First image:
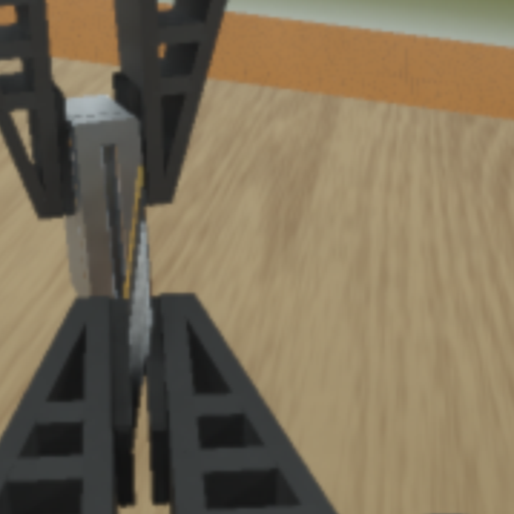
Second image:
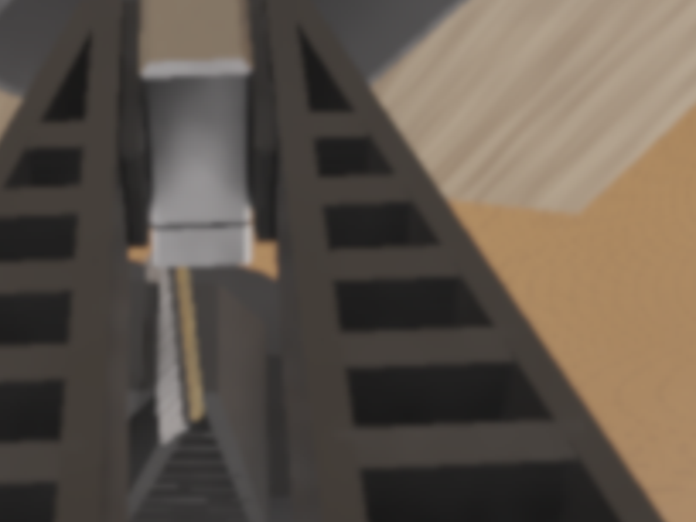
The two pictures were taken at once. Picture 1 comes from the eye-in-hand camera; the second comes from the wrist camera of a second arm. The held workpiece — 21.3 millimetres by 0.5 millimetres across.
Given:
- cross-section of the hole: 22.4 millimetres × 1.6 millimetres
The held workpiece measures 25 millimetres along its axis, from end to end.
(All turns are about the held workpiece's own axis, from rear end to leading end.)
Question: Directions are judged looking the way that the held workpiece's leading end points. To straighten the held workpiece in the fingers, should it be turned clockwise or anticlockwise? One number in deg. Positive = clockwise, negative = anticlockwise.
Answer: -7
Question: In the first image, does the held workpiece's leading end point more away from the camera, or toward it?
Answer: away
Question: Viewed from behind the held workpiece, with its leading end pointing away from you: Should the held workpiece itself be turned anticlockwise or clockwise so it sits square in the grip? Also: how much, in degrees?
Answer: 7 degrees anticlockwise
